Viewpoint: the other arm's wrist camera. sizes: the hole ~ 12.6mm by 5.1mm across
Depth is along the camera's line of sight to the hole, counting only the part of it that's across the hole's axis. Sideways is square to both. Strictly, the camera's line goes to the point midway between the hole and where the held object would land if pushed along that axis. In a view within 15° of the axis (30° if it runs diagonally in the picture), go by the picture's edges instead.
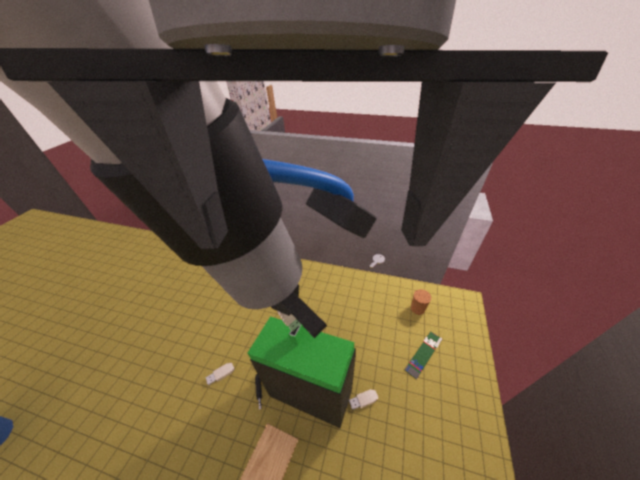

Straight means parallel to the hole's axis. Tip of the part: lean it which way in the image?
Left
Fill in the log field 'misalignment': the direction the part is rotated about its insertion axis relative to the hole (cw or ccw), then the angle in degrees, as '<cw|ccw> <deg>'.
cw 27
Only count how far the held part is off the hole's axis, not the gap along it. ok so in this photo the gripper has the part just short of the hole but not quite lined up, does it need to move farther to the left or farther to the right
farther to the left
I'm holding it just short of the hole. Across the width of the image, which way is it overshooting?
To the right.
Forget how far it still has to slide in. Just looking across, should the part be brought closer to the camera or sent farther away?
farther away
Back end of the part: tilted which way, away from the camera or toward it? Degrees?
Away from the camera, 7°
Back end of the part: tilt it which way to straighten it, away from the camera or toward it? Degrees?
Toward the camera, 7°
